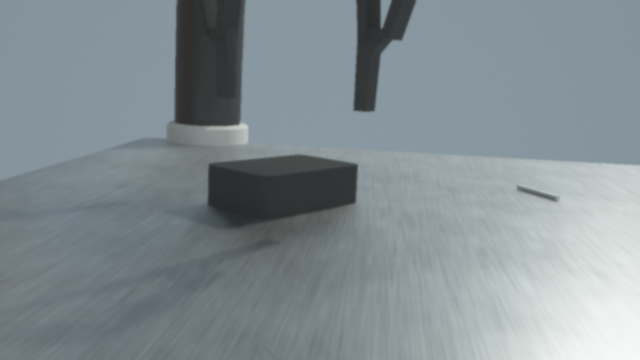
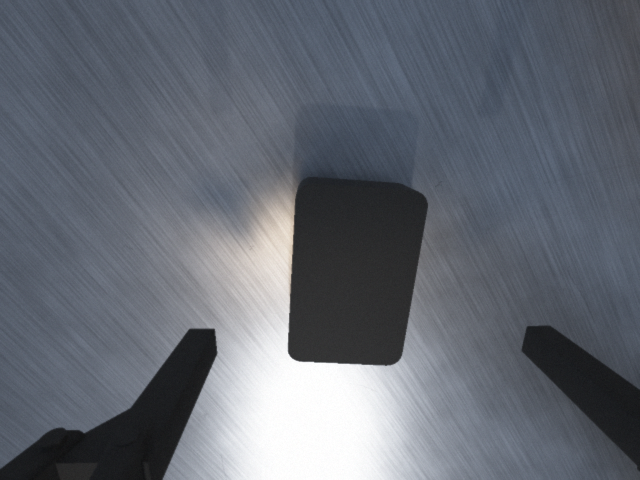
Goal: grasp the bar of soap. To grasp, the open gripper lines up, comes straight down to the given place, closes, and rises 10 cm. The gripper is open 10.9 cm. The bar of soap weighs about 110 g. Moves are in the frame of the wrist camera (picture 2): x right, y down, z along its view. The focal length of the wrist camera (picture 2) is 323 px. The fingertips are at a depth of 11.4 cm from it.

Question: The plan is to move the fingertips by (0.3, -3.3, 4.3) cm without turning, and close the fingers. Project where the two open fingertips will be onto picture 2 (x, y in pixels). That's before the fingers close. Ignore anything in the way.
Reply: (251, 244) and (474, 244)

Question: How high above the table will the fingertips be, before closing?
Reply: 1.4 cm

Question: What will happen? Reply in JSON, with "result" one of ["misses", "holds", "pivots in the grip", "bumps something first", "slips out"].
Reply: {"result": "holds"}
